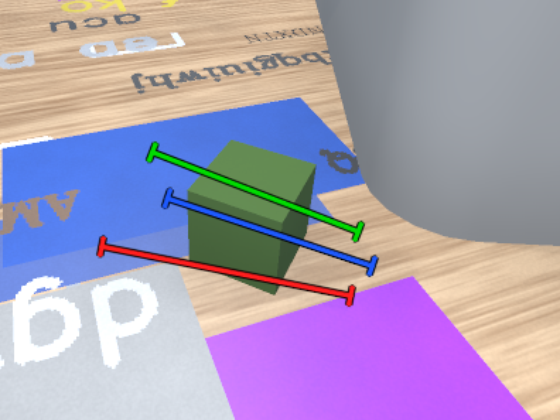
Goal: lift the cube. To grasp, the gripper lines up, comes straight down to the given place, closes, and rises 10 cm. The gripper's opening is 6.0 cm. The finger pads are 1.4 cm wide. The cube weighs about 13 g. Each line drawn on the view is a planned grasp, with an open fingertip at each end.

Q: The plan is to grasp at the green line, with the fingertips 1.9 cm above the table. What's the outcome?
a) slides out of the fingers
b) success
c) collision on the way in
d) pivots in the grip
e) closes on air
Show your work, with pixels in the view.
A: Open fingertips: [152, 152] and [358, 231]
Way in: clear.
The fingers overlap it by 0.5 cm from their tips.
Width at the pads: 2.4 cm
Once gripped, the pads press on it head-on.
Weight: about 13 g
Center of mass: [251, 213], 0.1 cm horizontally from the middle of where it's gripped
The pads can hold that.
Answer: b
